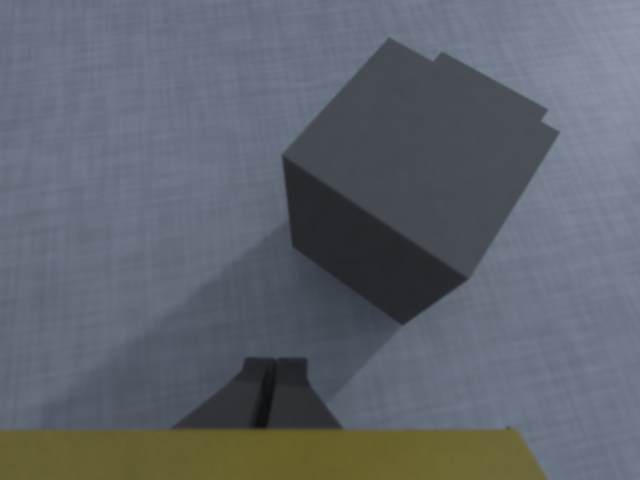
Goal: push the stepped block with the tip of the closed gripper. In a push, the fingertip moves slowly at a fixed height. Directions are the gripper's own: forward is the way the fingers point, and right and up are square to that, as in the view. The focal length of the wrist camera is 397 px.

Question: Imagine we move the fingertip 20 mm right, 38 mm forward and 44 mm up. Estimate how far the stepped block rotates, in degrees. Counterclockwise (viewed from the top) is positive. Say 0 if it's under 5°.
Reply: -12
